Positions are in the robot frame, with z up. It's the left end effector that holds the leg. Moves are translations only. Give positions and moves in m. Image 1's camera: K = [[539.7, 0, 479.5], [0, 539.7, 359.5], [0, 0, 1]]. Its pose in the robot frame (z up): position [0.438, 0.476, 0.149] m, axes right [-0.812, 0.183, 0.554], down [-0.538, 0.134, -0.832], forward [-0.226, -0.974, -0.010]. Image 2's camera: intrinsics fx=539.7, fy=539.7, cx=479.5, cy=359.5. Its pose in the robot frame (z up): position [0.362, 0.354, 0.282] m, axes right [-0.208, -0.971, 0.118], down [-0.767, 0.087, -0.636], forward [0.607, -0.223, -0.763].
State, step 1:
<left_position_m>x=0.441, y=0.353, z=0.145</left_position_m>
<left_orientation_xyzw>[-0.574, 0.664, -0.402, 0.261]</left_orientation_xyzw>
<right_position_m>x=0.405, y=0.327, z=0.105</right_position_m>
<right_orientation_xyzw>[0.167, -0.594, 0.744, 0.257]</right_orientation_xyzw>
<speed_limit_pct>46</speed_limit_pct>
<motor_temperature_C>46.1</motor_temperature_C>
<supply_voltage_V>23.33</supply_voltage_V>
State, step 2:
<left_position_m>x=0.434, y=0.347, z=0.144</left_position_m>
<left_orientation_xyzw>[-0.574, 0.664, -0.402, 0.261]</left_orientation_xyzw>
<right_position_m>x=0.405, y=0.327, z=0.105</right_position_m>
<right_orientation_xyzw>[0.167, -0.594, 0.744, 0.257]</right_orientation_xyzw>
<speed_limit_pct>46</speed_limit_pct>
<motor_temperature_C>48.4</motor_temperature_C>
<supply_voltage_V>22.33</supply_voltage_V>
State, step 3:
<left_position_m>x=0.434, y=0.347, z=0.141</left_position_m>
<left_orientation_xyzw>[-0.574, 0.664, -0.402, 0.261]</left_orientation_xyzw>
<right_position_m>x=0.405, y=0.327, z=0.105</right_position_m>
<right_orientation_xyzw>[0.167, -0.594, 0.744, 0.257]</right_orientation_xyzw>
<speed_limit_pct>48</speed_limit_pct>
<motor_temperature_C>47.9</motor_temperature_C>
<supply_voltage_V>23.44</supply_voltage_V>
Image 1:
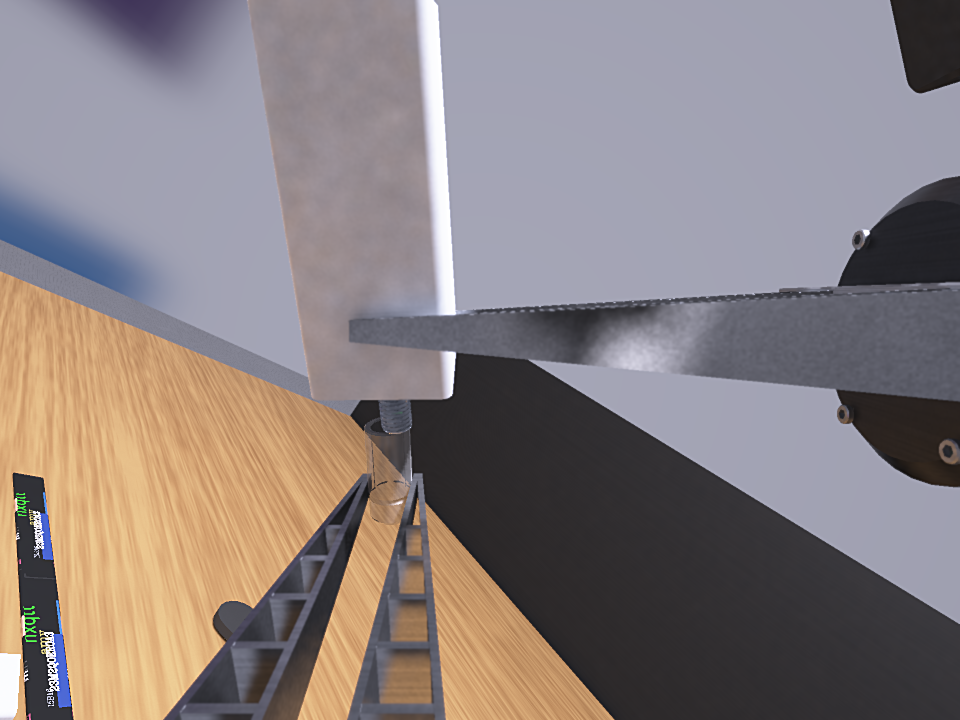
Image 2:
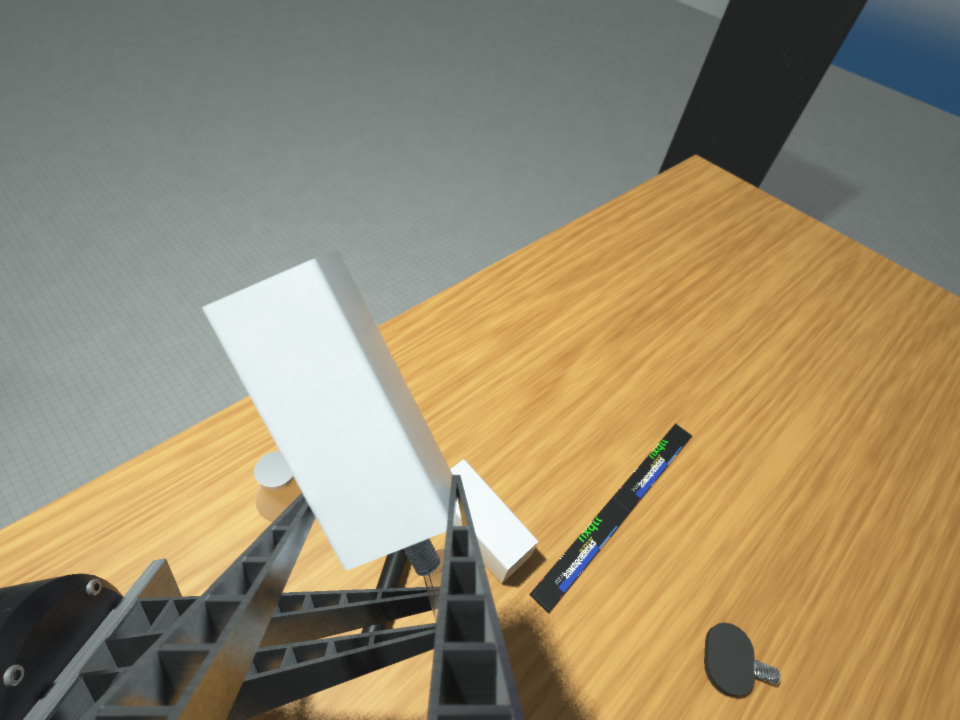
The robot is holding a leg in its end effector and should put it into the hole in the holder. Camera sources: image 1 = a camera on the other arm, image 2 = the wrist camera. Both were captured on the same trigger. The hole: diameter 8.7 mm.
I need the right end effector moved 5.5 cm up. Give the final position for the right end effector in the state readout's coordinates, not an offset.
x=0.405, y=0.327, z=0.160
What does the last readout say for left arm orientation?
[-0.574, 0.664, -0.402, 0.261]
